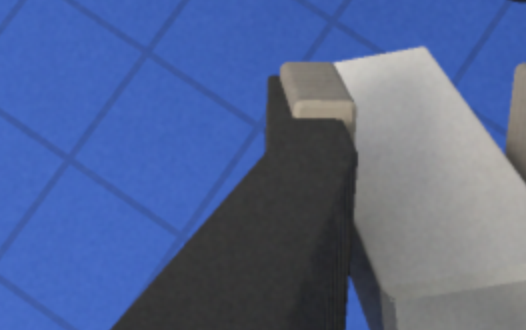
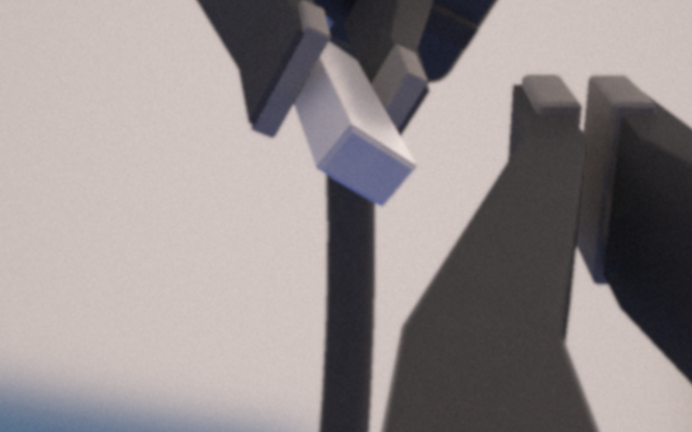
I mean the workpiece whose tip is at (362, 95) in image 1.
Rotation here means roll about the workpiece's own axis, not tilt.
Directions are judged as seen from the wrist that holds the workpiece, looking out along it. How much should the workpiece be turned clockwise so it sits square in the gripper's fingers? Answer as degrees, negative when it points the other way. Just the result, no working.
10
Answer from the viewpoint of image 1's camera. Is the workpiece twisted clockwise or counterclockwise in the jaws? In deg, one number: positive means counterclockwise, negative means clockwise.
10
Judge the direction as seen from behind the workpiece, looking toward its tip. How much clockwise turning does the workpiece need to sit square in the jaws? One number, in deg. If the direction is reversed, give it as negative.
10
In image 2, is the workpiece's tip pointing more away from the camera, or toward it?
Toward
